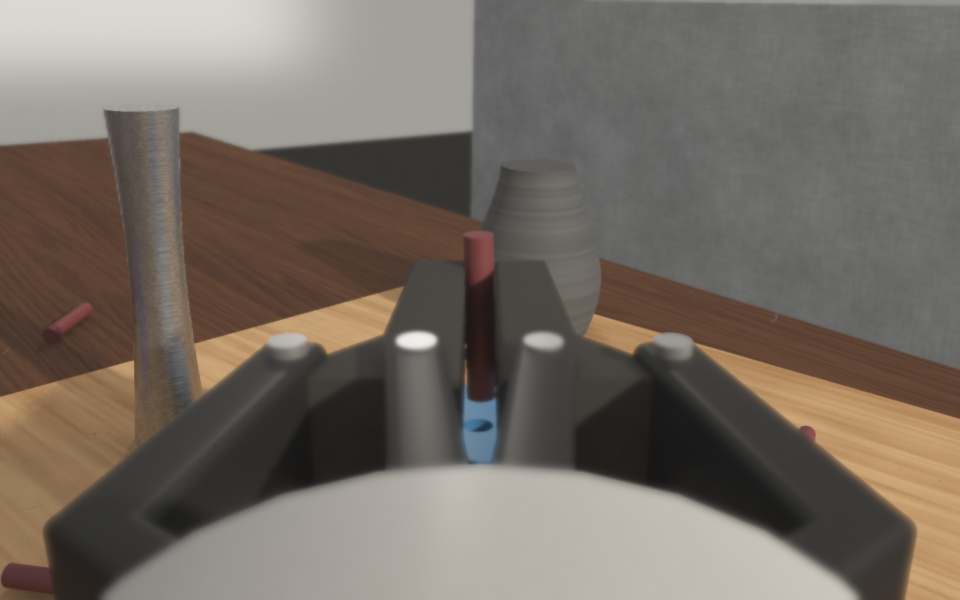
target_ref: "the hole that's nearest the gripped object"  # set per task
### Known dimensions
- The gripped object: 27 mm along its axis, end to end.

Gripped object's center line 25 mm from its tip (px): (478, 249)
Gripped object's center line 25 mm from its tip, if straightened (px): (483, 249)
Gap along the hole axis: 7.0 mm

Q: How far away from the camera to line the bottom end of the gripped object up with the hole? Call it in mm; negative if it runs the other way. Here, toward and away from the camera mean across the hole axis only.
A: +3.6
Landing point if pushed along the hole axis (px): (480, 434)

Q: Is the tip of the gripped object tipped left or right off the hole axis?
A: Right

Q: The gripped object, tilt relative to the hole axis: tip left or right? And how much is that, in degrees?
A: Right, 2 degrees
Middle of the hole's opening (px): (478, 425)
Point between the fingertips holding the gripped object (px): (479, 312)
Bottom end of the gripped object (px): (481, 396)
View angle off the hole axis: 64 degrees
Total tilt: 2 degrees
